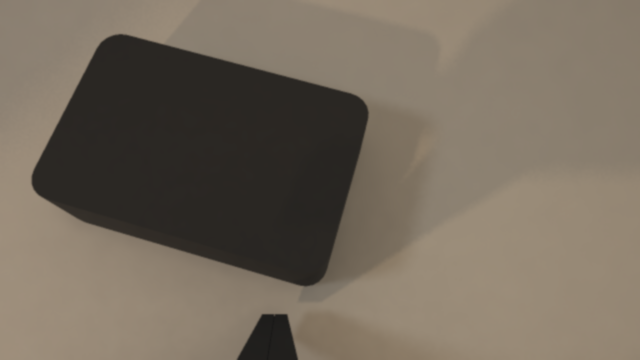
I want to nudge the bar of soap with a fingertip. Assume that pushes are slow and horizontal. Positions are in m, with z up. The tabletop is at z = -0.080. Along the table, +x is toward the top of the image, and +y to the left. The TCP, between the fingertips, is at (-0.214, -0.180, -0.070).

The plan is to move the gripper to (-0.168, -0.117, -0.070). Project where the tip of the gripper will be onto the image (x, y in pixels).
(80, 175)

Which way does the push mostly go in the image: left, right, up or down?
left

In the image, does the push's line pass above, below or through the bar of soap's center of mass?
Below it

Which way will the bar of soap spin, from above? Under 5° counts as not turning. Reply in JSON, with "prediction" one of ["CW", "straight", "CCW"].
{"prediction": "CW"}
